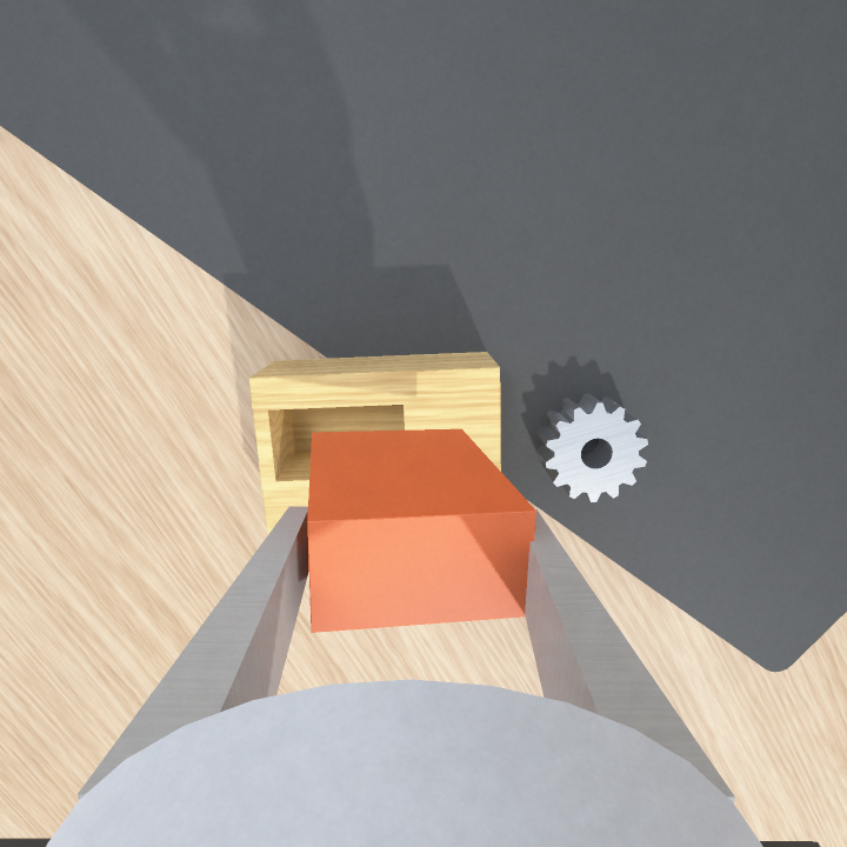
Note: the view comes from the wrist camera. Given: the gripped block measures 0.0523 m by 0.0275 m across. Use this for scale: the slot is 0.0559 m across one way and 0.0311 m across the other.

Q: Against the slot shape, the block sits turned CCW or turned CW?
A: CW
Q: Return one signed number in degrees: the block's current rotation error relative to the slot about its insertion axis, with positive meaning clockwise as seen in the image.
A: 3
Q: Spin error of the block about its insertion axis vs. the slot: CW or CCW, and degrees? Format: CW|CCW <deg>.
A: CW 3
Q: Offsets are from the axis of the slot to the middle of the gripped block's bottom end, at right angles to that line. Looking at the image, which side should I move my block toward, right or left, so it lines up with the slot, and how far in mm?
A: Left, 20.8 mm
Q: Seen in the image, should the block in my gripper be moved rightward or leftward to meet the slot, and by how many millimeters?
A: Leftward, 20.8 mm
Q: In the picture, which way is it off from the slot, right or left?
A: right
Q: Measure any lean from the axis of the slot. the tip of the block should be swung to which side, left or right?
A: right
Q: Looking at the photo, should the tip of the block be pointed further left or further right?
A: It should be pointed further right.
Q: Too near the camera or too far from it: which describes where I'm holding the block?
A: Too near the camera.
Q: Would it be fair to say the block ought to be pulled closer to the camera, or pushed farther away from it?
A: pushed
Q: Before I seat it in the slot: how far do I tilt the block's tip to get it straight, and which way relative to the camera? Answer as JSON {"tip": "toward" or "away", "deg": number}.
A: {"tip": "toward", "deg": 3}
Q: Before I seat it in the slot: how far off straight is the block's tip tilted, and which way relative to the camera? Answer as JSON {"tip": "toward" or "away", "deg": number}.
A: {"tip": "away", "deg": 3}
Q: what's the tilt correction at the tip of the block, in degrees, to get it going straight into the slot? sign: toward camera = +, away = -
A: +3°
